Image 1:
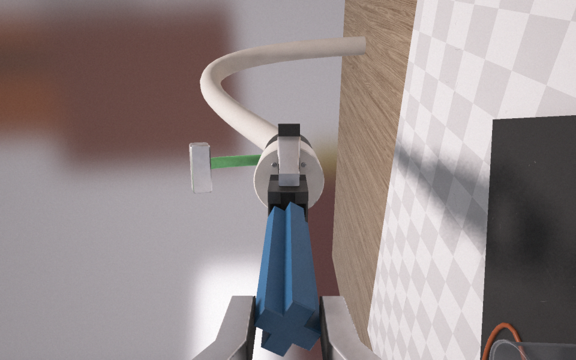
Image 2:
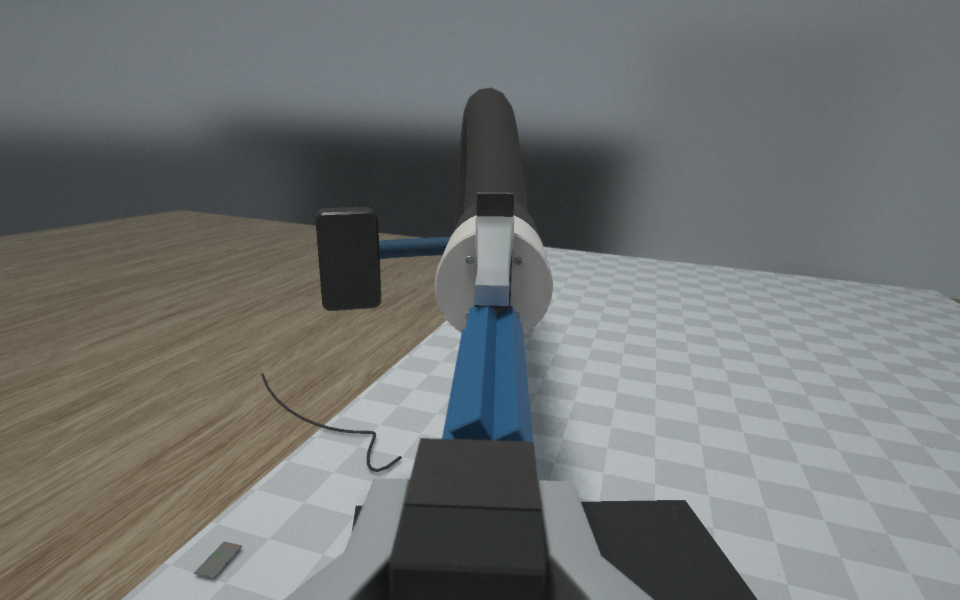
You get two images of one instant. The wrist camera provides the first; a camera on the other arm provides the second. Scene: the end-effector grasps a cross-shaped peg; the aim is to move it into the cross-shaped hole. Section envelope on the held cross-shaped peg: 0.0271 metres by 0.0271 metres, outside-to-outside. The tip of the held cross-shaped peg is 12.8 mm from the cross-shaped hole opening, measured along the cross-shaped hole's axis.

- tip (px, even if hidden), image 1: (287, 220)
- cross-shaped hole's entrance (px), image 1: (287, 210)
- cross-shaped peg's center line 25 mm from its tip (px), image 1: (287, 235)
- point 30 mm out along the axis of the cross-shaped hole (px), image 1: (287, 227)
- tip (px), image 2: (485, 459)
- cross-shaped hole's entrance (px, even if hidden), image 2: (476, 486)
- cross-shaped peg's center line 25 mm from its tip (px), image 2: (487, 417)
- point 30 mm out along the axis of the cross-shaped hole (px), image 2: (480, 429)
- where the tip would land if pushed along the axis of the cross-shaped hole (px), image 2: (484, 486)
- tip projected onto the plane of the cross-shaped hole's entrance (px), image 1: (287, 213)
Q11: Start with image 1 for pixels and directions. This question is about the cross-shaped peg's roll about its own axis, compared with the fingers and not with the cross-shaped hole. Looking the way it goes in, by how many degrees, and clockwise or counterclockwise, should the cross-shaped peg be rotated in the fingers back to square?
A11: It should be rotated 29° counterclockwise back to square.
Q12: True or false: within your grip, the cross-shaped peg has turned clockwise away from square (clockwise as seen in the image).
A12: True
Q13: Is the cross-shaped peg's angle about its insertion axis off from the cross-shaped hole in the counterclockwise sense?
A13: No.
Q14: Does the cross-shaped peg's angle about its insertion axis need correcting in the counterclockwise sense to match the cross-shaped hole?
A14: Yes.
